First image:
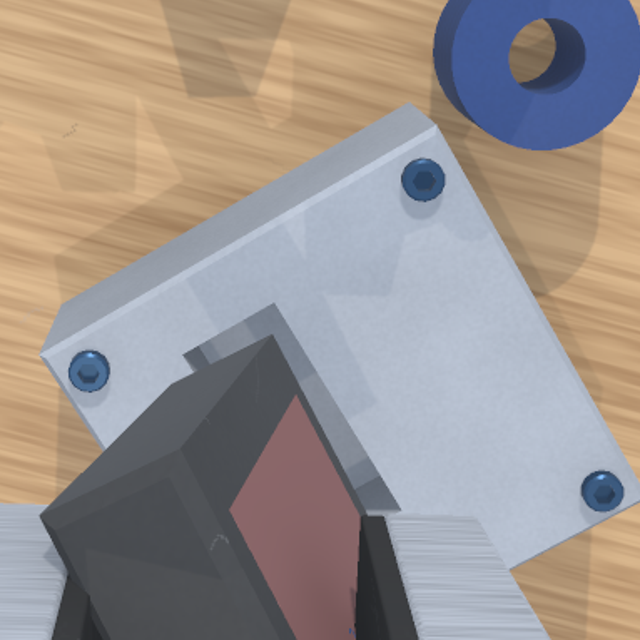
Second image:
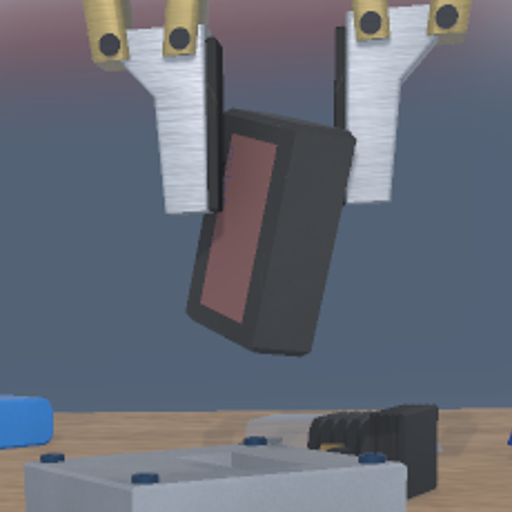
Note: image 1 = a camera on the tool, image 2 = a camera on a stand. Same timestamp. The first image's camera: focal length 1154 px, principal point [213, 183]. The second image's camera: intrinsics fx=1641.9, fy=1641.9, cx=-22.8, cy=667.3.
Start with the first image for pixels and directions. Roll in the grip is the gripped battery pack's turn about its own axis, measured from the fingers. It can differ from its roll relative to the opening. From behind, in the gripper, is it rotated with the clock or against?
against
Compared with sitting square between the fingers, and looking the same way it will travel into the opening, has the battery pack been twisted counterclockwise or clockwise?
counterclockwise
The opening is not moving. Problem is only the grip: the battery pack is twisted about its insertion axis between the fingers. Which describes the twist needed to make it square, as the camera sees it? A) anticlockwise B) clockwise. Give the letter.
B
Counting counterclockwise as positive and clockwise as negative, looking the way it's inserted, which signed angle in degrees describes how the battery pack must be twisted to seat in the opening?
2°
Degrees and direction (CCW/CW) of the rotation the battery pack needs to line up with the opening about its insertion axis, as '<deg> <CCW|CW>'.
2 CCW
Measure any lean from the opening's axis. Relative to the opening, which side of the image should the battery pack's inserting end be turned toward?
Left
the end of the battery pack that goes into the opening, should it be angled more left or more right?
left
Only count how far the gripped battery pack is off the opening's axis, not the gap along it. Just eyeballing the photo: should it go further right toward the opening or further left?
It should go further right.
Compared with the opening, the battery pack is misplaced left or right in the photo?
Left
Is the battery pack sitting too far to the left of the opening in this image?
Yes
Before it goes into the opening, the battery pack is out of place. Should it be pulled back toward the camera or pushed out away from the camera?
Pushed out
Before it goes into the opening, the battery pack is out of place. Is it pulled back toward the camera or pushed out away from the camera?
Pulled back
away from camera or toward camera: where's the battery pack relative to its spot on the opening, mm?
toward camera, 5.5 mm
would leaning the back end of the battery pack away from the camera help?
yes
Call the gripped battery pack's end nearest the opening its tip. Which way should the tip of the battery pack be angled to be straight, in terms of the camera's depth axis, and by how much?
Toward the camera, 8°
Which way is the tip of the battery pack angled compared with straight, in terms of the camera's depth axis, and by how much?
Away from the camera, 8°
